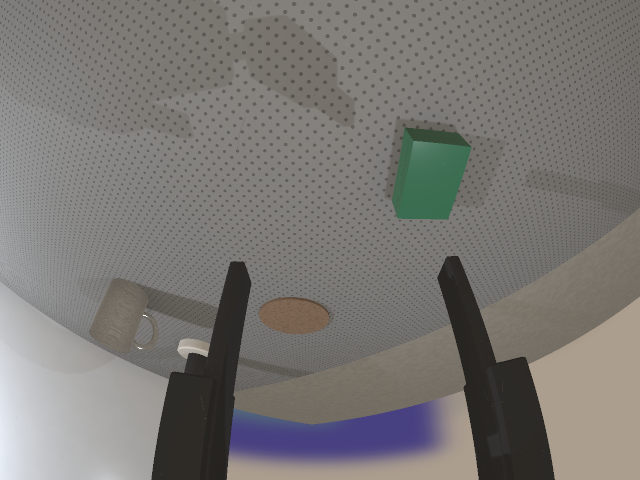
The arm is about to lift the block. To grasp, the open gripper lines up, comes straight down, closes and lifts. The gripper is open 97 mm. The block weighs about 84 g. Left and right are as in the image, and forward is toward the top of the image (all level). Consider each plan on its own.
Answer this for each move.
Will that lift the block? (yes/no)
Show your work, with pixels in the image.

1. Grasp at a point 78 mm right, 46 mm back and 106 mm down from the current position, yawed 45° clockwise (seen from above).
Open fingertips: (388, 177) and (444, 237)
Their height above the table: 15 mm
Way in: clear.
The fingers overlap it by 11 mm from their tips.
They meet a corner or a slope.
That's too steep for friction to hold.
Answer: no

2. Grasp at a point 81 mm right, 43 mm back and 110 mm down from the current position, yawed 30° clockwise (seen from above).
Open fingertips: (381, 182) and (455, 225)
Their height above the table: 11 mm
Way in: clear.
The fingers overlap it by 15 mm from their tips.
They meet a corner or a slope.
That's too steep for friction to hold.
Answer: no
